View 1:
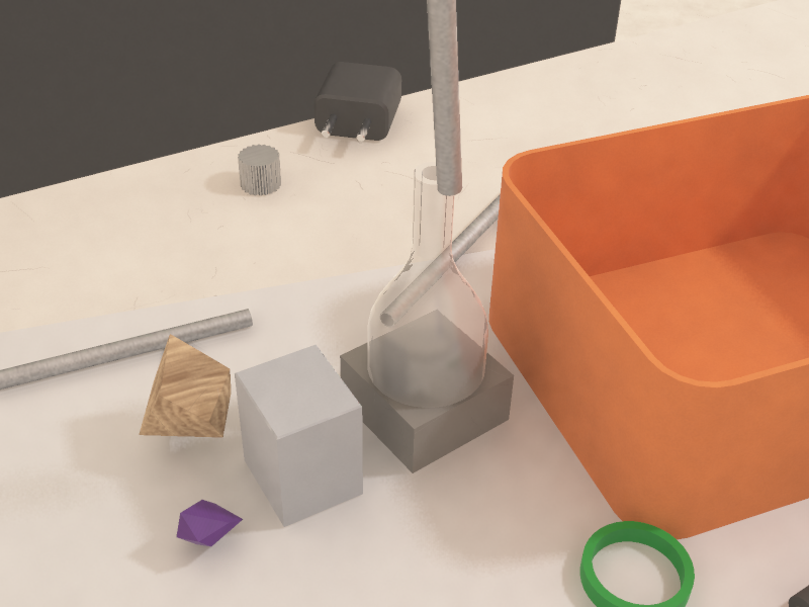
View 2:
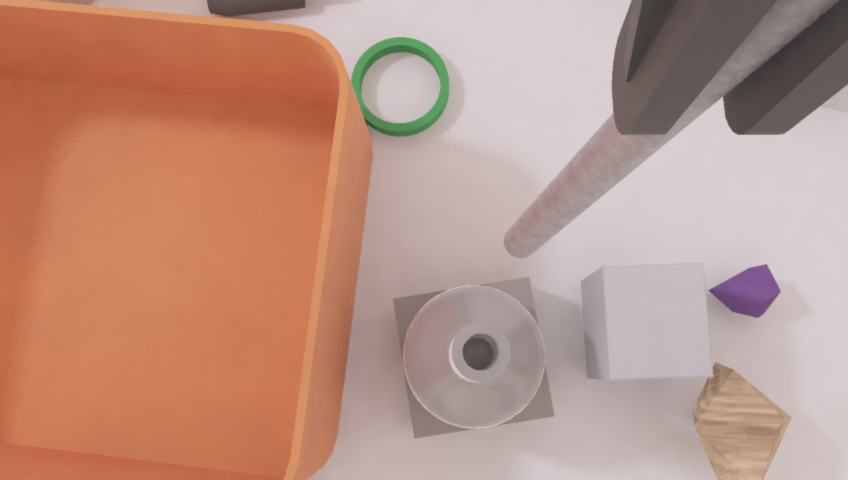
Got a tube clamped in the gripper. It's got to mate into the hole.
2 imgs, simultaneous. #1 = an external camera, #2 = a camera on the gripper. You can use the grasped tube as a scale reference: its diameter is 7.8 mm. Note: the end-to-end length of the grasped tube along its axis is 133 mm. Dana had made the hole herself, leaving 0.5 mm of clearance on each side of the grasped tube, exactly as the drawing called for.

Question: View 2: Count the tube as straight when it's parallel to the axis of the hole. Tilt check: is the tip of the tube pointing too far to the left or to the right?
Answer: left
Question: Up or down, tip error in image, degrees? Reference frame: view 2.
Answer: Down 2°
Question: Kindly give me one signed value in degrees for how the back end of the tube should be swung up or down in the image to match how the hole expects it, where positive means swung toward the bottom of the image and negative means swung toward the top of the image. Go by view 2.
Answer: +2°
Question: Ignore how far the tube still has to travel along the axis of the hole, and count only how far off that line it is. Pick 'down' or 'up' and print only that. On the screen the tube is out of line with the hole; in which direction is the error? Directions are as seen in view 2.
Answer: up
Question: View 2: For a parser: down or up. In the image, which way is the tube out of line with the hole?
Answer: up
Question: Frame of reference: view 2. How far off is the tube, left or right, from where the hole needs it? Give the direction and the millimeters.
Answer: 8.9 mm right
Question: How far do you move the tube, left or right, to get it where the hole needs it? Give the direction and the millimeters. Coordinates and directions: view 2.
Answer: 8.9 mm left
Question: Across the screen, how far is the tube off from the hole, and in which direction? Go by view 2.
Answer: 8.9 mm to the right
